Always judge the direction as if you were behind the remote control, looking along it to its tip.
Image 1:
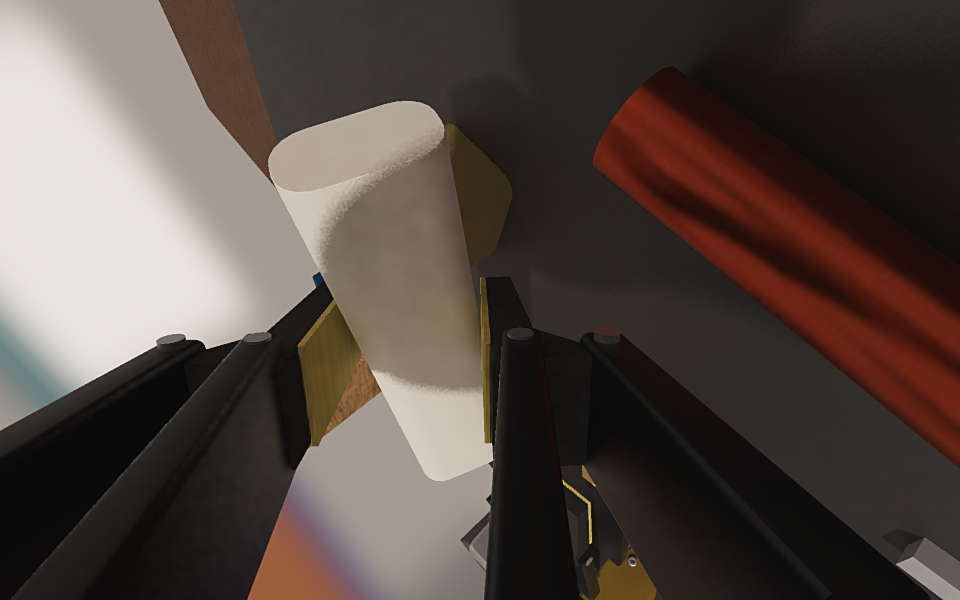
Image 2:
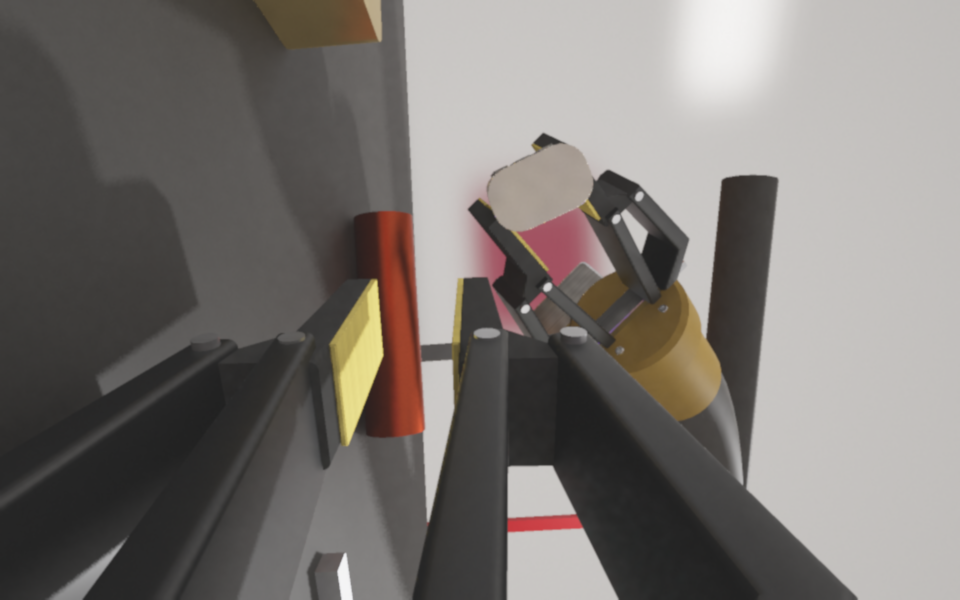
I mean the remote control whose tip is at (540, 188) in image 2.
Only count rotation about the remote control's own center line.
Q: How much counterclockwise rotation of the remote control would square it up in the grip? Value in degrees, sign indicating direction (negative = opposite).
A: -20.2
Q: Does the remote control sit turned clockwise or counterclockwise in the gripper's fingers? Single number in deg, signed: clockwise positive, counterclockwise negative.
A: -20.2
